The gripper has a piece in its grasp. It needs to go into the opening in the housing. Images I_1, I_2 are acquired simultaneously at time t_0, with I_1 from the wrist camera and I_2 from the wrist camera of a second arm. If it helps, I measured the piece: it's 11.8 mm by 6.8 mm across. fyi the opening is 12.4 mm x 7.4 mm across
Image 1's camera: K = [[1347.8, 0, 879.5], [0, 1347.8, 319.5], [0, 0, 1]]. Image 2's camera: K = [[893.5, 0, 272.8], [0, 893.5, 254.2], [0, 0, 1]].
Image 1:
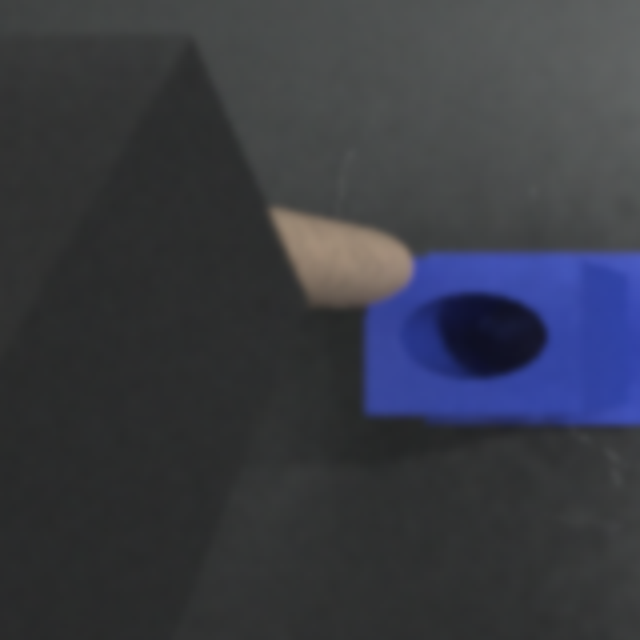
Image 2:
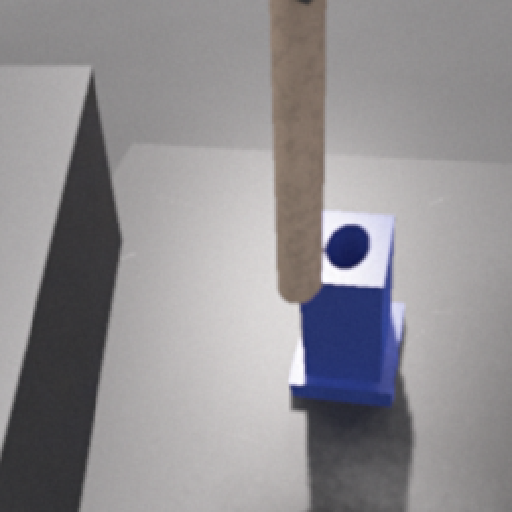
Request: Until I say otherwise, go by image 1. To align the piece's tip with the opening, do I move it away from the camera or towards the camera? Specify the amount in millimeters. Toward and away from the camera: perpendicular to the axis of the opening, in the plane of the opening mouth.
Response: 11.3 mm towards
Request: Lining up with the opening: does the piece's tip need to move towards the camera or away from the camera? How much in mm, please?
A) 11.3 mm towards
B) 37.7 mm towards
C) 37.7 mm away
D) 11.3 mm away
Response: A
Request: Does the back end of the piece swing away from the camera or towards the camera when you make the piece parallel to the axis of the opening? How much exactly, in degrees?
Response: 4° away
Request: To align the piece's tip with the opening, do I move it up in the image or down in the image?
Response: down
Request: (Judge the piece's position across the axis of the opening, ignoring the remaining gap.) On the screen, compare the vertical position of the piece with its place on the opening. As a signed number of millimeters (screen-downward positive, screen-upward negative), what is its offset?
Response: -4.5 mm
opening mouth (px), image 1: [474, 336]
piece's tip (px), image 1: [340, 266]
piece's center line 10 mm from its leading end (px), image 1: [295, 260]
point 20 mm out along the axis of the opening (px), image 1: [387, 331]
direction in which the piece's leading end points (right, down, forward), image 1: [-0.06, 0.00, 1.00]
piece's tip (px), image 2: [300, 280]
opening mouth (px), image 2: [348, 246]
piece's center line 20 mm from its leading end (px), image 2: [299, 163]
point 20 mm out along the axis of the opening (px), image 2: [346, 137]
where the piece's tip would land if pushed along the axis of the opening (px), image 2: [300, 286]
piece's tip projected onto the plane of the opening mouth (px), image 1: [346, 267]
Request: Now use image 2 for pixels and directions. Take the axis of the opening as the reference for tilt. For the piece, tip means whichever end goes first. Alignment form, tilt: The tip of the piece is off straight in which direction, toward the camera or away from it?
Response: The tip is off straight by 3° toward the camera.
